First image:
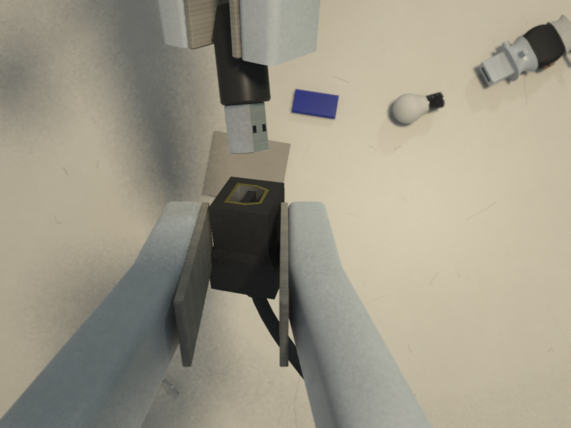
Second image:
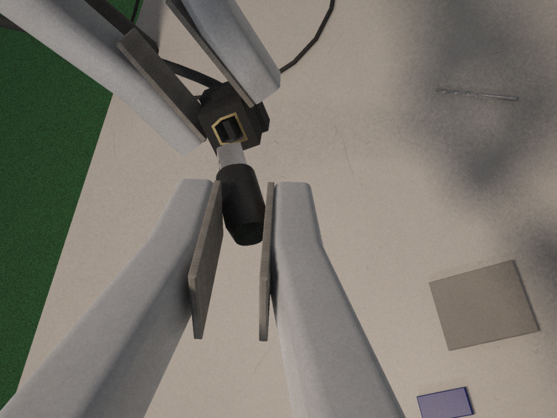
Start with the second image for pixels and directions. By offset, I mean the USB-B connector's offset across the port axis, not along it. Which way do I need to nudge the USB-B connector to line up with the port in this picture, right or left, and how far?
Left, 2.1 mm

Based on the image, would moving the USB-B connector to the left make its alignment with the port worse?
No

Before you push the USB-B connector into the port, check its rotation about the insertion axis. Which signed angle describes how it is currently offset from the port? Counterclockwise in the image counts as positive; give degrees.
-23°

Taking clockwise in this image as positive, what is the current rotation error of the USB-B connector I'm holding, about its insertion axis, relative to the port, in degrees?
+23°

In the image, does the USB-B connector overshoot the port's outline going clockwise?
Yes.

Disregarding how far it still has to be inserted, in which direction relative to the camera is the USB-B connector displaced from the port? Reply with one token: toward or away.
away

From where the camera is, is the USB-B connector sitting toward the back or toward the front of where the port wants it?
back

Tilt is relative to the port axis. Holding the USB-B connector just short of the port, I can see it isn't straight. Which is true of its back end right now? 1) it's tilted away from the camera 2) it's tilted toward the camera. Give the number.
1

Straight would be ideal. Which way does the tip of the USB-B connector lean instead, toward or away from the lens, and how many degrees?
Toward the lens, 9°

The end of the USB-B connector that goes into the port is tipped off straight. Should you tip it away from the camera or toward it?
away

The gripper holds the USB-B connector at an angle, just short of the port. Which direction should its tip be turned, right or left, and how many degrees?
Right, 19 degrees

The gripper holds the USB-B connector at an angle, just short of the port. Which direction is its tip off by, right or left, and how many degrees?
Left, 19 degrees

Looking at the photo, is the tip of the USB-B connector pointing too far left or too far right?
It's pointing too far left.
